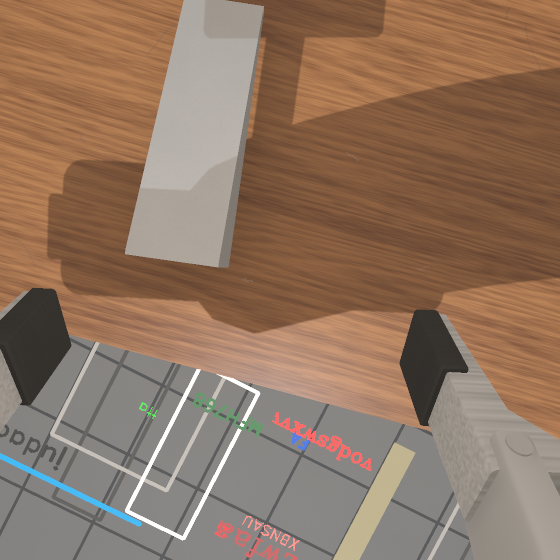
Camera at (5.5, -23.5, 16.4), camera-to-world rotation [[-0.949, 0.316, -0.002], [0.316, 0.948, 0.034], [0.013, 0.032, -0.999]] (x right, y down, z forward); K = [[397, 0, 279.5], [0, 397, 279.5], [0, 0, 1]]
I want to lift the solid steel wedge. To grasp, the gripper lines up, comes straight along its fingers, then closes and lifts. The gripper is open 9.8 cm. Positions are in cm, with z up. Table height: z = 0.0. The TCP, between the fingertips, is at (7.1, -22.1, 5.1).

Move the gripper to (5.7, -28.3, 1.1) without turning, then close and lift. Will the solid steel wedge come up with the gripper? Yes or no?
Yes

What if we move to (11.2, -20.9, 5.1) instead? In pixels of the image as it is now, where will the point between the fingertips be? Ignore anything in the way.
(115, 414)

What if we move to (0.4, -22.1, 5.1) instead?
(457, 254)

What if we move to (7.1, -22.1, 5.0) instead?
(236, 327)

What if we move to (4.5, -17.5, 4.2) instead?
(367, 437)

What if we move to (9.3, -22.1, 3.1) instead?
(181, 339)
